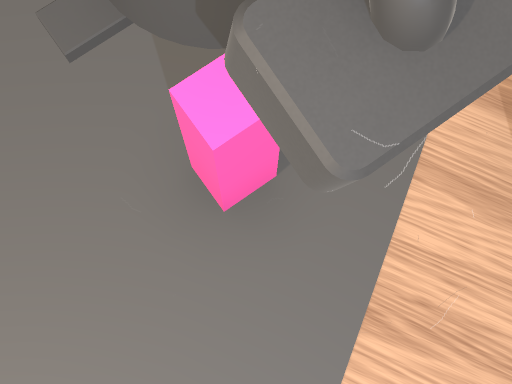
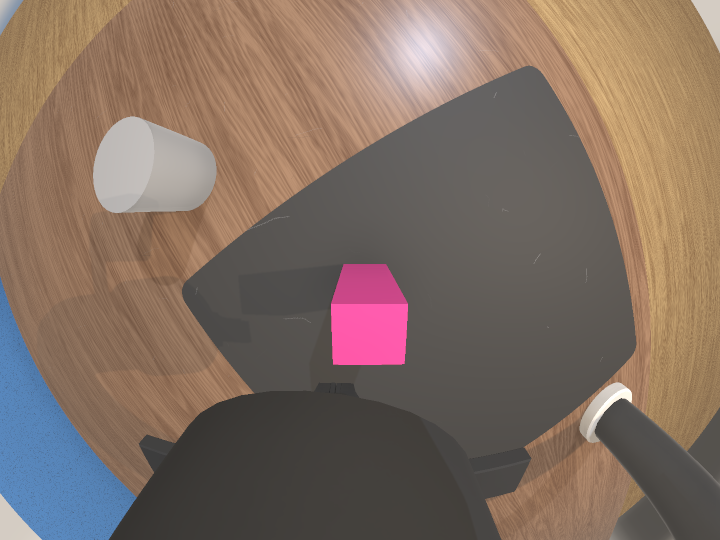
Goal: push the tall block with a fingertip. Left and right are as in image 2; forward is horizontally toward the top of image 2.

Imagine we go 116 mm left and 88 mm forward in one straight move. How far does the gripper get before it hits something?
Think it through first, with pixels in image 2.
Path of the gripper's tip: (336, 386) to (104, 195)
Height above the table: 115 mm to 115 mm
Nothing is in the way.
Answer: All the way
